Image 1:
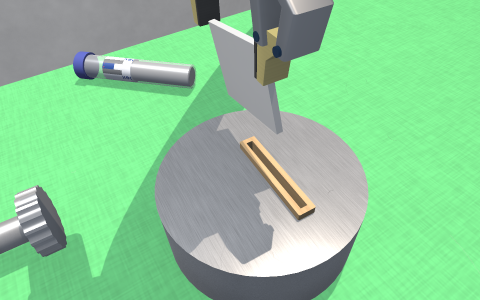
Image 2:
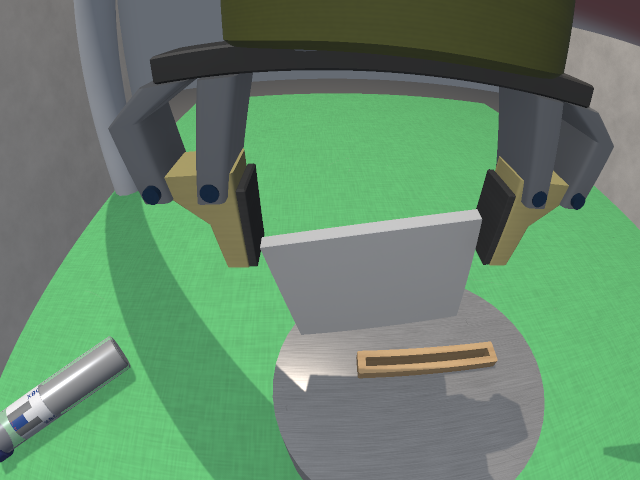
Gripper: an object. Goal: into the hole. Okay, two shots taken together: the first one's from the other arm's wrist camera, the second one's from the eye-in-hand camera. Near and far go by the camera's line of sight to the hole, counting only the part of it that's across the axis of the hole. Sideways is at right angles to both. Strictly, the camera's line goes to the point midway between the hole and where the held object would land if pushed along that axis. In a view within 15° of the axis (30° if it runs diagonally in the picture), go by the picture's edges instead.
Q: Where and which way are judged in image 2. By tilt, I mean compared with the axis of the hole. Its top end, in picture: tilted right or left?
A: left

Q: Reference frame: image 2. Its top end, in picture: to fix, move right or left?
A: right

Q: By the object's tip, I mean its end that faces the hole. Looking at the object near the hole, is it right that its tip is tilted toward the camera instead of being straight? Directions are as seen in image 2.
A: No

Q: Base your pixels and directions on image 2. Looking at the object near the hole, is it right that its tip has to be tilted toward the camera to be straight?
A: Yes

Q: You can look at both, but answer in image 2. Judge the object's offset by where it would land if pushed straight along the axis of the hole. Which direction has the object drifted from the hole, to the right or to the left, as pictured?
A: It has drifted to the left.
